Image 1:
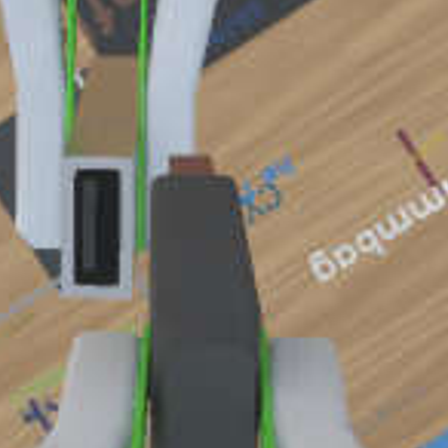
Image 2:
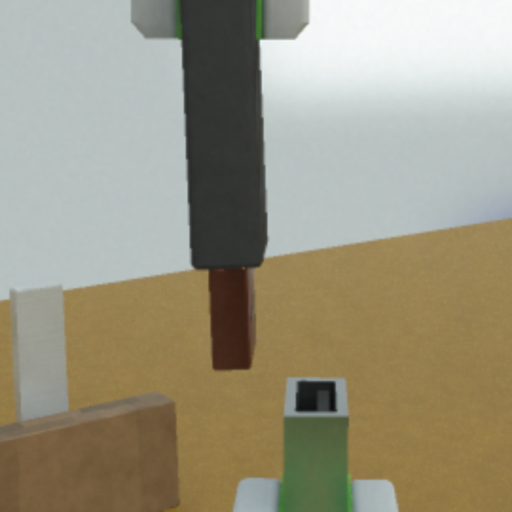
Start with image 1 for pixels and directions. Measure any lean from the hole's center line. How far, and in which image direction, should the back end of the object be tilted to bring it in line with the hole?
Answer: 2° to the left
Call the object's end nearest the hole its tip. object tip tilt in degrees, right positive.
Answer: -2
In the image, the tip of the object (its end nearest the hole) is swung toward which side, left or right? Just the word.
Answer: left
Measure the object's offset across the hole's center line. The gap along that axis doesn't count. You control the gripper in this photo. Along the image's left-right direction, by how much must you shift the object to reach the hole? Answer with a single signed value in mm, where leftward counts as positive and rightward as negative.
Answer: +9.3 mm
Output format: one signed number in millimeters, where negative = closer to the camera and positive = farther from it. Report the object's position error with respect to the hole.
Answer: -4.8
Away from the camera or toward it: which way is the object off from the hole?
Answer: toward
